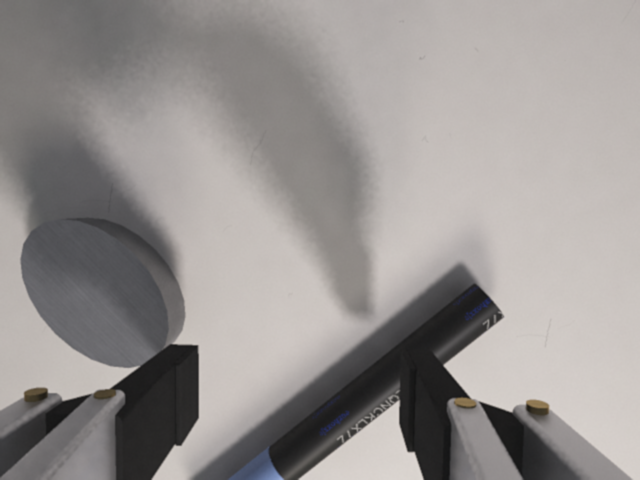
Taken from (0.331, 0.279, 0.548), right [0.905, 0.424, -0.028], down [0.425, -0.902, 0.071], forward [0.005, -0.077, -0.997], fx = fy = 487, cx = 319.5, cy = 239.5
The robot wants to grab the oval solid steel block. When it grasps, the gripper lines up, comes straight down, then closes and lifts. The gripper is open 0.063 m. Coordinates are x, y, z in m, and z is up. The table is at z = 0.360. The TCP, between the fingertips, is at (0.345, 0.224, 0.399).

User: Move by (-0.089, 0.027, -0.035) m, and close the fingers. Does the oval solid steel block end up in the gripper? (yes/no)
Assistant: no

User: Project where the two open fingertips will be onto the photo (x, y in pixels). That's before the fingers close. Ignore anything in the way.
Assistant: (41, 187) and (204, 189)

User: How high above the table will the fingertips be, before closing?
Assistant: 0.004 m
